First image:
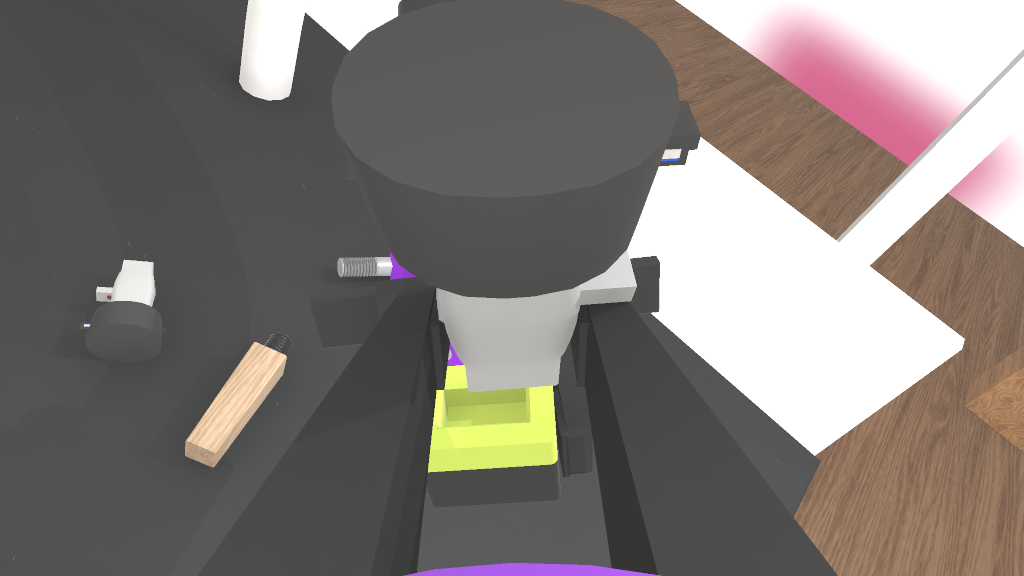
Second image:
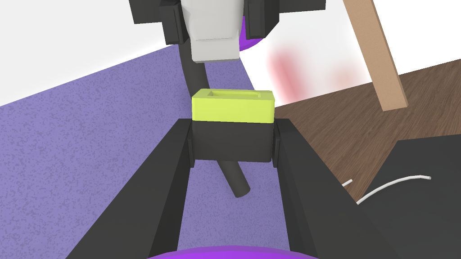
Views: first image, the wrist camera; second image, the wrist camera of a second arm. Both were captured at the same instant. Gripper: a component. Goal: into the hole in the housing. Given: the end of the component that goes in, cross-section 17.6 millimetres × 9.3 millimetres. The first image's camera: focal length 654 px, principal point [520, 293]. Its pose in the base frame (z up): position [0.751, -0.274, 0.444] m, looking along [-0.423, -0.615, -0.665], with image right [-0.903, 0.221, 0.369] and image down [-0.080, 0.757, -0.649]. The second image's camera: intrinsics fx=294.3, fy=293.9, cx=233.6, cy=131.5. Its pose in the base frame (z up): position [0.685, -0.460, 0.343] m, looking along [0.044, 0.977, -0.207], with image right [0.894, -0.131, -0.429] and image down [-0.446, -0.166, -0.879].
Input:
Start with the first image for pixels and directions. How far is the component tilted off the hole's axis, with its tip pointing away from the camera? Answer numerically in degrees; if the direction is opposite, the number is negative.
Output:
9

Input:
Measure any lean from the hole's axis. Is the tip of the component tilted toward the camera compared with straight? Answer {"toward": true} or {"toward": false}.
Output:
{"toward": false}

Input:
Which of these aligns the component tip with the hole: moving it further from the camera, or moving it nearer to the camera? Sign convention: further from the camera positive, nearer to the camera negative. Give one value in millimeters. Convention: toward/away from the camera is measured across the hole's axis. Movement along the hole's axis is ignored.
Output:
2.5

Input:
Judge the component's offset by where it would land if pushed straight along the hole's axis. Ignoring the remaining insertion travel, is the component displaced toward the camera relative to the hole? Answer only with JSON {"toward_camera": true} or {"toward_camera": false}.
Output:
{"toward_camera": true}

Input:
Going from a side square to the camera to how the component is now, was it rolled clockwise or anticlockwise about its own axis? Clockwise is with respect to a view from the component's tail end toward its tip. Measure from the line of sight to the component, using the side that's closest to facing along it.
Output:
anticlockwise

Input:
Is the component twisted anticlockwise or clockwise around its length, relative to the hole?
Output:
anticlockwise

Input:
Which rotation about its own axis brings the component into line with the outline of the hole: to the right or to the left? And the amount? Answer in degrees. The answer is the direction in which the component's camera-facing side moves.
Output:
left, 4 degrees

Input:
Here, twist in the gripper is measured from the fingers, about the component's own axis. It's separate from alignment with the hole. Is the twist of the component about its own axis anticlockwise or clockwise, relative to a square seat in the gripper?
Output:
anticlockwise

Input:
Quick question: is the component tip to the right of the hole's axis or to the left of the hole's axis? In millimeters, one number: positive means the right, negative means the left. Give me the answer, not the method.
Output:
6.9

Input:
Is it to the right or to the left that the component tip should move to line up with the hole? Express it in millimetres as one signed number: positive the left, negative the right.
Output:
6.9

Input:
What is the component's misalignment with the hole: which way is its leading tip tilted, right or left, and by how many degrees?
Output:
Left, 4 degrees
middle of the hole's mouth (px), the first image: [483, 402]
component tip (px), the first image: [511, 369]
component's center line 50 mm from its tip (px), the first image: [507, 182]
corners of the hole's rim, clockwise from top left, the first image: [442, 387], [525, 381], [526, 419], [439, 425]
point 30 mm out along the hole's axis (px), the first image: [462, 304]
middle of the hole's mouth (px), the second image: [234, 93]
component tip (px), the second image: [216, 60]
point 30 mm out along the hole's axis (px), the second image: [236, 11]
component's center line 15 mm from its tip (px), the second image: [214, 20]
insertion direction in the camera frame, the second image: [-0.02, 0.95, 0.30]
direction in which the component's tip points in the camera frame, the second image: [0.06, 0.99, 0.15]
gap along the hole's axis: 12.3 mm
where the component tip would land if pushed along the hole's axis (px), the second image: [216, 92]
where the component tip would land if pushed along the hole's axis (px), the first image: [516, 406]
